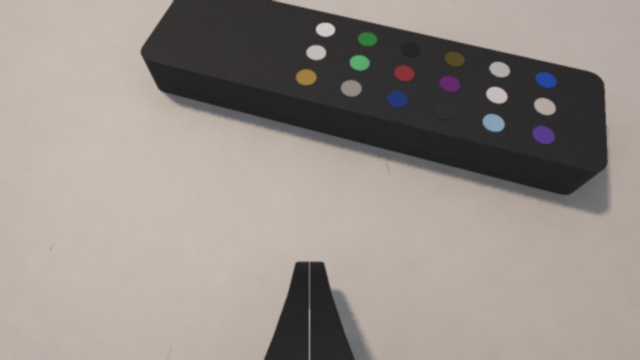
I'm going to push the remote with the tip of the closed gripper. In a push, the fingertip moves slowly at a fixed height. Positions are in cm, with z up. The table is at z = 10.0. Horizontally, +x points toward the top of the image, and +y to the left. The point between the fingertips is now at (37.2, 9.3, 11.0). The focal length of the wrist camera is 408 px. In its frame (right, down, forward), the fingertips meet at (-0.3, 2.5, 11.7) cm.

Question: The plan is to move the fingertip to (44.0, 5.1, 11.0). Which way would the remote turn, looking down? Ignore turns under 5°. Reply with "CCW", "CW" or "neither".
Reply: CCW

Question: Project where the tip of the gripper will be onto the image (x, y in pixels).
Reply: (426, 85)
